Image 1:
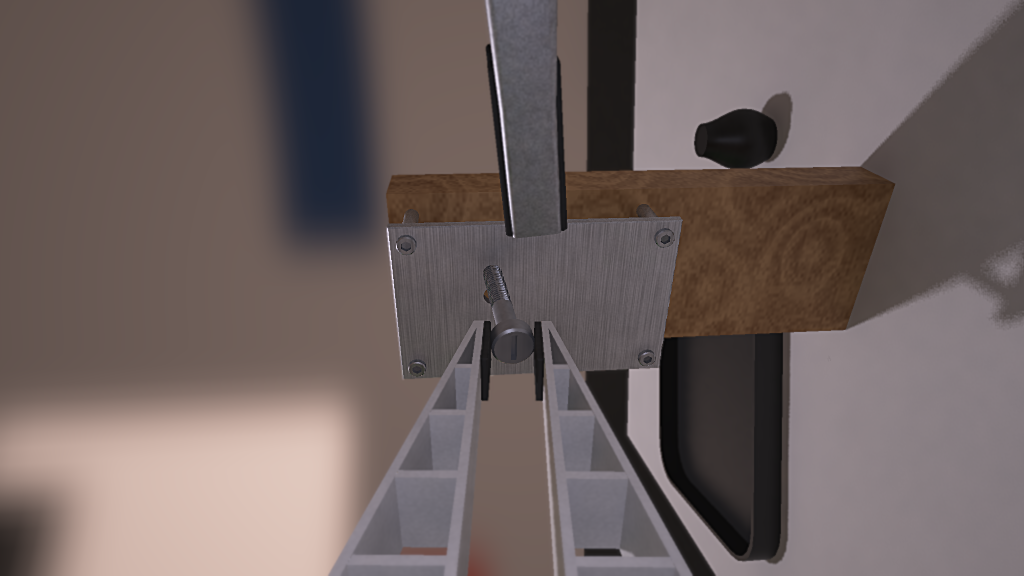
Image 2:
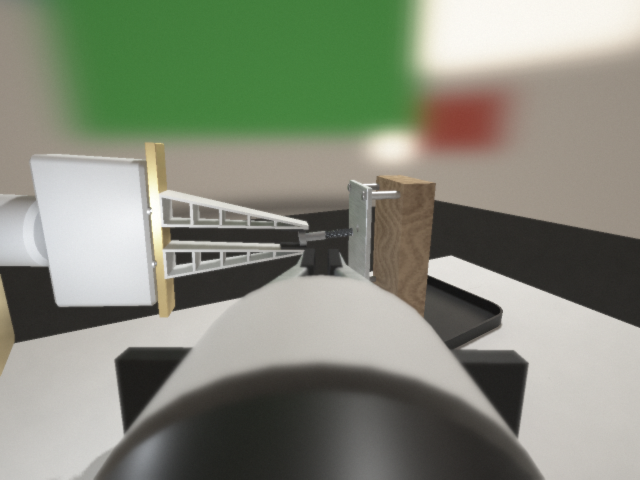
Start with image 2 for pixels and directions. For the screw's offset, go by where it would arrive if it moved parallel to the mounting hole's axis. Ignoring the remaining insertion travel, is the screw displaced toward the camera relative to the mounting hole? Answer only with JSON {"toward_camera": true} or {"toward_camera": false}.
{"toward_camera": true}
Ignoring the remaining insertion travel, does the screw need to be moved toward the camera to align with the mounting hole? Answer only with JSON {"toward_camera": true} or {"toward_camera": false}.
{"toward_camera": false}
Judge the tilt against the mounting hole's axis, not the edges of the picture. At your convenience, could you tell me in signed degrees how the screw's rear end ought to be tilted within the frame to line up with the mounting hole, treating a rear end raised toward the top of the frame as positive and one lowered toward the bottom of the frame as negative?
+4°
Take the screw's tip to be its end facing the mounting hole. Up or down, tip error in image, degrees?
Up 4°
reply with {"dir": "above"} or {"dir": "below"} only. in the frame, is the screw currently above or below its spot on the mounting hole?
{"dir": "below"}
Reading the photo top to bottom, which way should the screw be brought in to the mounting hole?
Toward the top
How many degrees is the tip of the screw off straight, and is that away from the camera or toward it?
5°, toward the camera
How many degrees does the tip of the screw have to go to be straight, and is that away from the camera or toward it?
5°, away from the camera
